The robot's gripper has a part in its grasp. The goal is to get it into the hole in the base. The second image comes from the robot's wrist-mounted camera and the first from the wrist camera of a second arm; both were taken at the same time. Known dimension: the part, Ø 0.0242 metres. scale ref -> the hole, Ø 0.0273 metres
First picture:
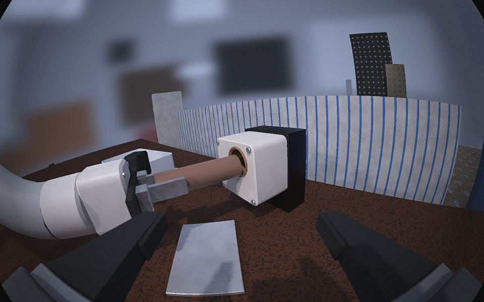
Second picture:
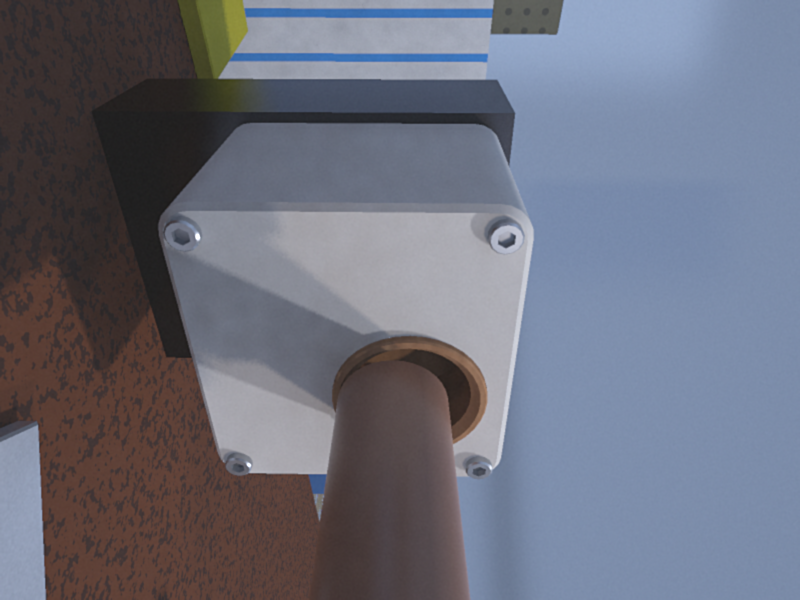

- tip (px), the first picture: [236, 165]
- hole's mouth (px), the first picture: [236, 162]
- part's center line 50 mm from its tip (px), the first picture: [191, 177]
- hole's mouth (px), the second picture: [409, 402]
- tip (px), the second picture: [392, 405]
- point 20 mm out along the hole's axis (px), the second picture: [408, 477]
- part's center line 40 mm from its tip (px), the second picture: [390, 574]
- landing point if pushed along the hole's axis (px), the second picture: [393, 401]
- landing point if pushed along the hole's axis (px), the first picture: [236, 165]
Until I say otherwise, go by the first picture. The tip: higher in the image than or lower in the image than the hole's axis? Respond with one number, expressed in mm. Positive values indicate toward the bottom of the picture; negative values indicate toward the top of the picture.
3.3
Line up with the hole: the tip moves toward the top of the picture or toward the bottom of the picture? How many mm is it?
up, 3.3 mm
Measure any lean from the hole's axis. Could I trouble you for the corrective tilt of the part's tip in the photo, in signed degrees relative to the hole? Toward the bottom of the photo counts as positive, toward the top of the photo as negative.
-2°
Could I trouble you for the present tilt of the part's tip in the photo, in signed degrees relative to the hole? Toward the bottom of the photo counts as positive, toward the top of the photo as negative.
+2°
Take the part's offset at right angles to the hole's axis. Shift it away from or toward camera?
Toward
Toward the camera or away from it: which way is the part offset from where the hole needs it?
Away
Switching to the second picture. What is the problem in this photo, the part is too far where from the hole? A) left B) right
A
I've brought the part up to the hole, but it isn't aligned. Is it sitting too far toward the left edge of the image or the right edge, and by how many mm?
The left edge, 3.6 mm
